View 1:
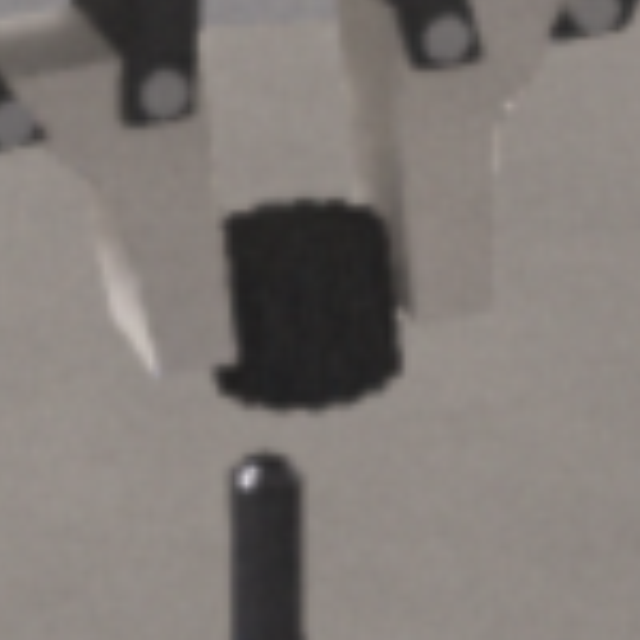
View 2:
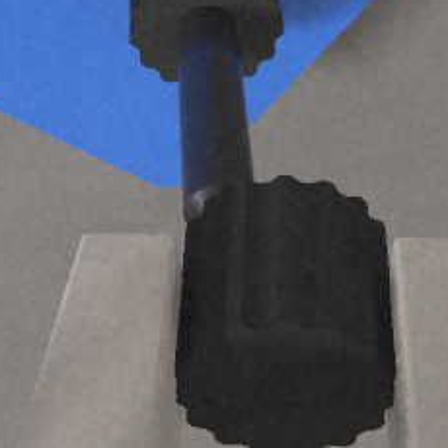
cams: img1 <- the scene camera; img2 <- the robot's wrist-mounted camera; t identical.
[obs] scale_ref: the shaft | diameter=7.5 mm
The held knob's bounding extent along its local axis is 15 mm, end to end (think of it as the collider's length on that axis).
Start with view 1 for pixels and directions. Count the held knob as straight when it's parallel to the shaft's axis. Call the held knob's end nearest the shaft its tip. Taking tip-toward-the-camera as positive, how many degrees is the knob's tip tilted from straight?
-4 degrees
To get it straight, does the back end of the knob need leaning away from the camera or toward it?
Away from the camera
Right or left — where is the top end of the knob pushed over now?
It is pushed over to the left.
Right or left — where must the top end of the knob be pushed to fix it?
It must be pushed to the right.
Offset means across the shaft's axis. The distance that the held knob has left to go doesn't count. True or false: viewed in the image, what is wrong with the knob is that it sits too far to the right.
True
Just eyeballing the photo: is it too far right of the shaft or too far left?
It's too far right.
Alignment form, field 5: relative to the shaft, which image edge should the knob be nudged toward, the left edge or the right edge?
Left edge
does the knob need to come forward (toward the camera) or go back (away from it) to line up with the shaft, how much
forward, 5.4 mm
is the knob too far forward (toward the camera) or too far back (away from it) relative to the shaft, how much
too far back, 5.4 mm
